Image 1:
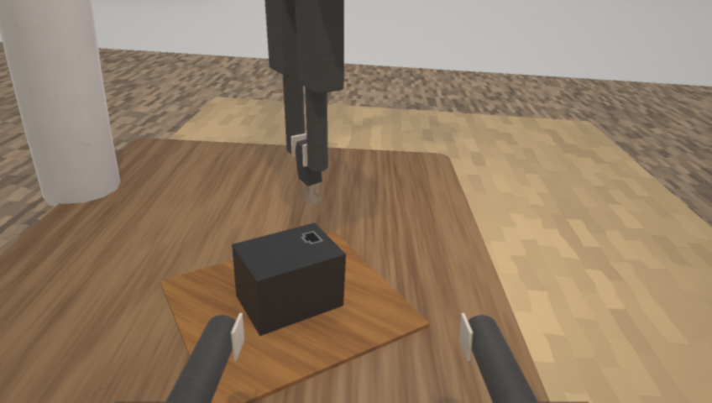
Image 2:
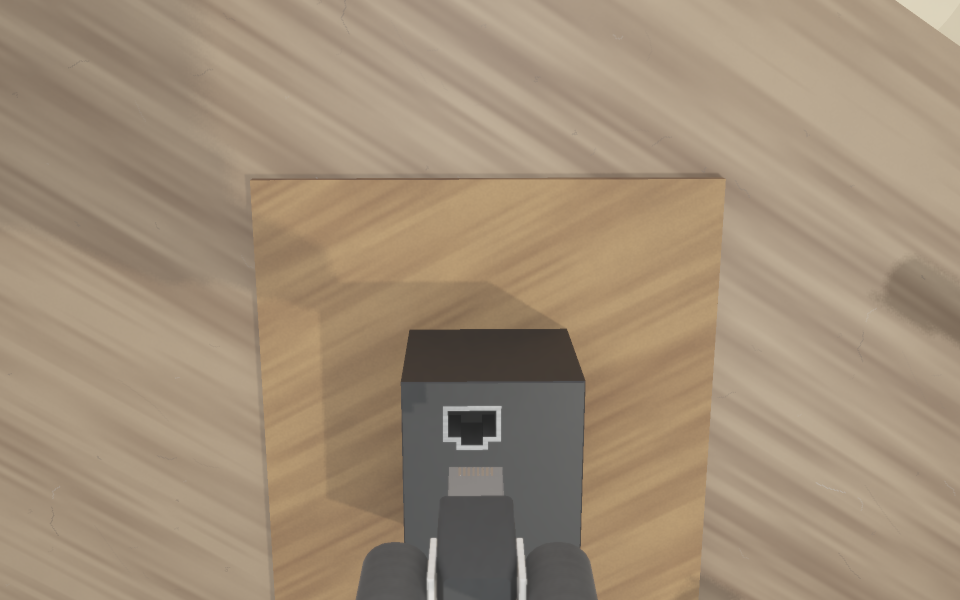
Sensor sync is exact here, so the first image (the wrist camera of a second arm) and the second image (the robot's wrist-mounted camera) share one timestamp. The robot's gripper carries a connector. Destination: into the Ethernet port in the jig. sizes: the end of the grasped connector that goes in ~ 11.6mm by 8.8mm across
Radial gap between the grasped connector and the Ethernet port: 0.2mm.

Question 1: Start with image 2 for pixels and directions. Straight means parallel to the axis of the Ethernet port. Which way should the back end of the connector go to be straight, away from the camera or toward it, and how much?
Toward the camera, 5.8 degrees.
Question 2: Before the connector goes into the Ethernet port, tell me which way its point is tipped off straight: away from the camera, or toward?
Toward
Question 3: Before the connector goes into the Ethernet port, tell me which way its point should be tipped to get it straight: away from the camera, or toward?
Away
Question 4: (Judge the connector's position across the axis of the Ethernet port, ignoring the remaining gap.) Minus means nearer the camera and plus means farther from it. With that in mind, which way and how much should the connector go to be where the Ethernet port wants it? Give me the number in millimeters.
-1 mm
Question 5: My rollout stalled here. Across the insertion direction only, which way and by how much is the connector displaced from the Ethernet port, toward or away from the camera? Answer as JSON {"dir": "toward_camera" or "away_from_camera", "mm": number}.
{"dir": "away_from_camera", "mm": 1}
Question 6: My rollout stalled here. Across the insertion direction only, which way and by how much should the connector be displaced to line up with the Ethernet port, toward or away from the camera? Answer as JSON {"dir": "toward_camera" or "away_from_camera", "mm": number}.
{"dir": "toward_camera", "mm": 1}
